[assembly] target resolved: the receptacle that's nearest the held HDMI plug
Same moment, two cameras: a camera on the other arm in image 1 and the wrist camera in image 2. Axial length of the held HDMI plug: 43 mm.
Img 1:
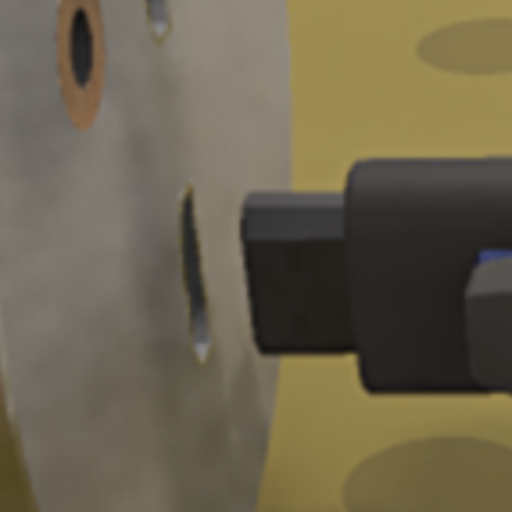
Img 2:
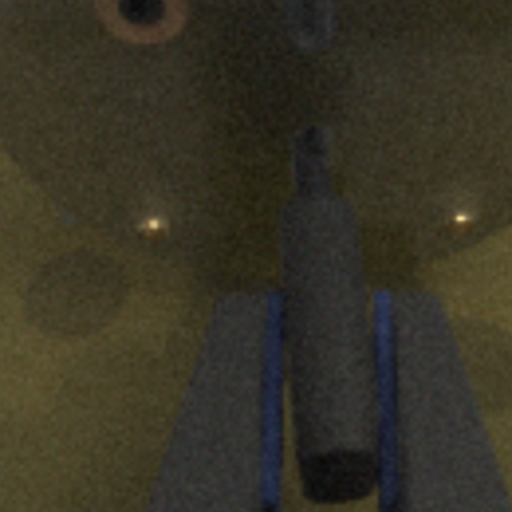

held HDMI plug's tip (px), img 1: [250, 280]
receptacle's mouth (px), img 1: [193, 281]
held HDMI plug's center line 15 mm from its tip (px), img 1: [429, 278]
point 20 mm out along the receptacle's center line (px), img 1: [429, 285]
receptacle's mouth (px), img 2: [311, 163]
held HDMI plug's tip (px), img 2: [312, 188]
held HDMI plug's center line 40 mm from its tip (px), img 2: [337, 458]
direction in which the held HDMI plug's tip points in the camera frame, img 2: [-0.07, -0.77, 0.63]
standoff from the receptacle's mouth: 4.9 mm
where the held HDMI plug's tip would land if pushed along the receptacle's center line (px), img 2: [311, 162]
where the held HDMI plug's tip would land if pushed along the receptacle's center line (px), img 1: [193, 279]
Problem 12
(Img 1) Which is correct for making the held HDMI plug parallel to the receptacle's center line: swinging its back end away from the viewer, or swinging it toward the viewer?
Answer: toward
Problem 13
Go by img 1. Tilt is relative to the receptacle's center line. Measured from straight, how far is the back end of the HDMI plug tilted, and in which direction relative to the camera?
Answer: 3°, away from the camera
